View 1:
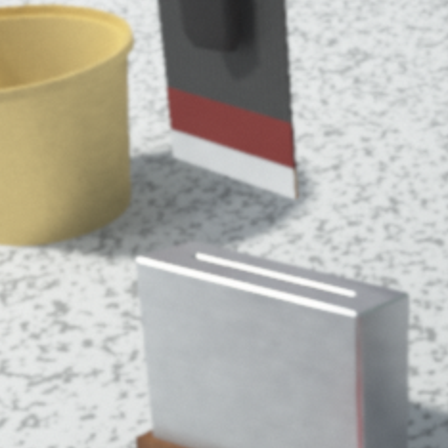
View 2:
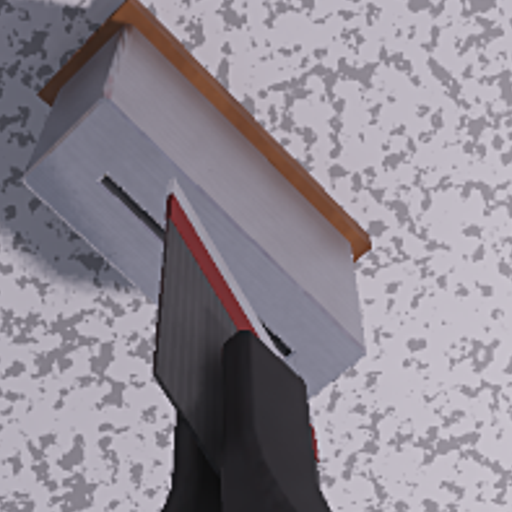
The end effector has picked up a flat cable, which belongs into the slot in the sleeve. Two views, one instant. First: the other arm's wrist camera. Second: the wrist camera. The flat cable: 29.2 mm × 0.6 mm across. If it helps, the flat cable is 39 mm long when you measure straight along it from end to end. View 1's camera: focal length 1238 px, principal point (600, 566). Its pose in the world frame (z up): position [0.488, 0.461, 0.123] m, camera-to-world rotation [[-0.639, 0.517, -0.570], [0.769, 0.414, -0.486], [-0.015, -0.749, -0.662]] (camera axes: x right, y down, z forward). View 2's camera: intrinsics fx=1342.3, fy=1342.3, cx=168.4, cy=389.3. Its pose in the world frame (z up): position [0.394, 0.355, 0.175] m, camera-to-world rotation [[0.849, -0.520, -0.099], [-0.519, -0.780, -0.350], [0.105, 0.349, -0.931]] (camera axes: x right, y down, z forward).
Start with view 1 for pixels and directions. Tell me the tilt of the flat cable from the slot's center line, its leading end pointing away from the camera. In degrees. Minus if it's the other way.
0.9
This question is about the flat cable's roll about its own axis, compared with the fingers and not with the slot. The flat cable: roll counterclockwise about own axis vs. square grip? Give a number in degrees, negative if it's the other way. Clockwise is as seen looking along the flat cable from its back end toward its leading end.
-15.2
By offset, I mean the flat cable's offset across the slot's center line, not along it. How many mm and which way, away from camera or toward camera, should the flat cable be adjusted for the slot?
4.5 mm away from the camera.
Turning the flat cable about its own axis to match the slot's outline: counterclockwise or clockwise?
Counterclockwise
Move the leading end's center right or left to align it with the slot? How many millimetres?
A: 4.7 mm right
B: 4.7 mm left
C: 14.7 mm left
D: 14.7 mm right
A
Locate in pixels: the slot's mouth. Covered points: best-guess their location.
(270, 274)
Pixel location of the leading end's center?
(233, 176)
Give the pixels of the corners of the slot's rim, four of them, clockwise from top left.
(193, 256), (198, 255), (352, 293), (348, 294)
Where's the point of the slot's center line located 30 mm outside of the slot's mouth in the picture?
(261, 66)
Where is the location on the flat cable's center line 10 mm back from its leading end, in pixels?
(226, 103)
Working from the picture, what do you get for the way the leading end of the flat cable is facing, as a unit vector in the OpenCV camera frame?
[-0.07, 0.86, 0.51]
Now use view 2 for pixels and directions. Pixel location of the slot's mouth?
(199, 270)
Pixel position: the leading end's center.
(244, 300)
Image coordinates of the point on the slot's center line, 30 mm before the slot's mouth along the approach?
(186, 407)
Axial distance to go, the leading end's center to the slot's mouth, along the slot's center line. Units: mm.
15.6 mm
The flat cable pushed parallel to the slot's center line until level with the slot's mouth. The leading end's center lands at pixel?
(245, 237)
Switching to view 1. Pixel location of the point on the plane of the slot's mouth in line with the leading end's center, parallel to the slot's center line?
(239, 283)
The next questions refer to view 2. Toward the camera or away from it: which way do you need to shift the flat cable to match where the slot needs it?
Away
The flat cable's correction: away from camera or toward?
Away from the camera.
